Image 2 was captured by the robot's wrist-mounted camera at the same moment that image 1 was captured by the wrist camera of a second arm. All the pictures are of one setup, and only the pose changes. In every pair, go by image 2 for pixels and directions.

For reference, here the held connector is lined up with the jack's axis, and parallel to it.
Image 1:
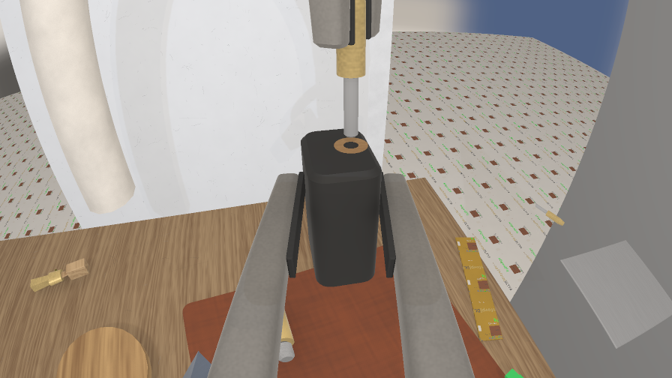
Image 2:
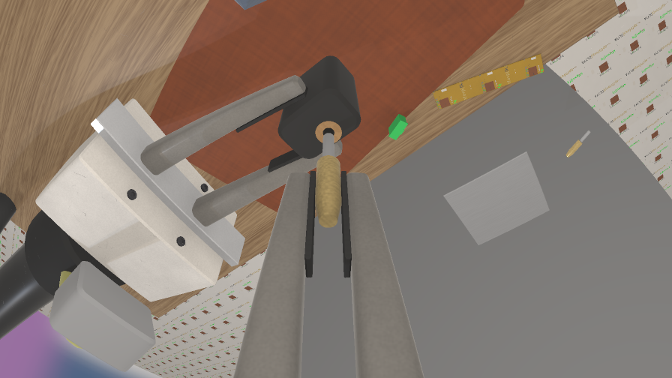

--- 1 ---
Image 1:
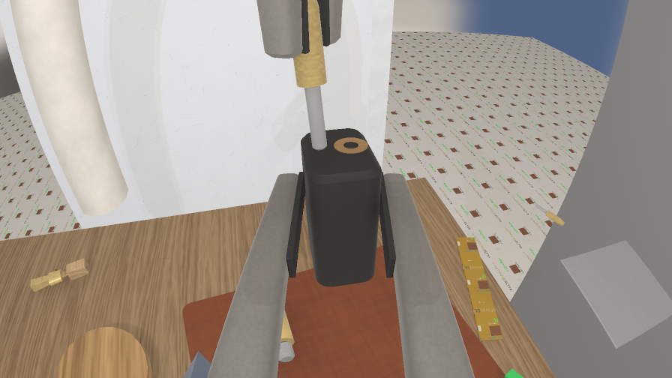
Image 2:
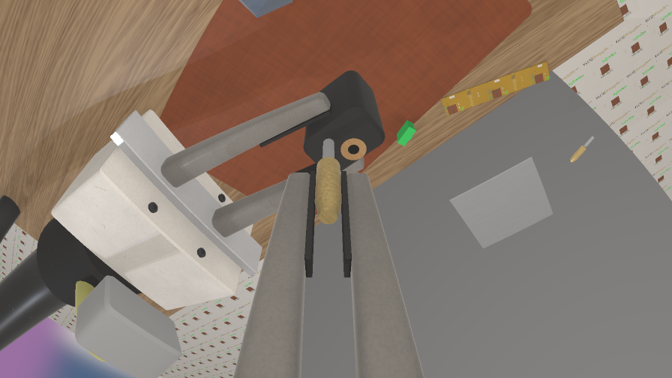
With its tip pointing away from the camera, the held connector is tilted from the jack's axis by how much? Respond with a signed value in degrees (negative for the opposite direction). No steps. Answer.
+5
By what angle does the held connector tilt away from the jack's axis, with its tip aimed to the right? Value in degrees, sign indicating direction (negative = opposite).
0
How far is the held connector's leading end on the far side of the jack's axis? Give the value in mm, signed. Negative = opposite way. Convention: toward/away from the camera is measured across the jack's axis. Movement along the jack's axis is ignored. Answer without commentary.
-5.0
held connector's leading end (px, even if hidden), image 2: [328, 142]
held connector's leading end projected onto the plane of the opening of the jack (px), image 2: [328, 139]
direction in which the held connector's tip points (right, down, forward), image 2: [-0.03, -0.54, 0.84]
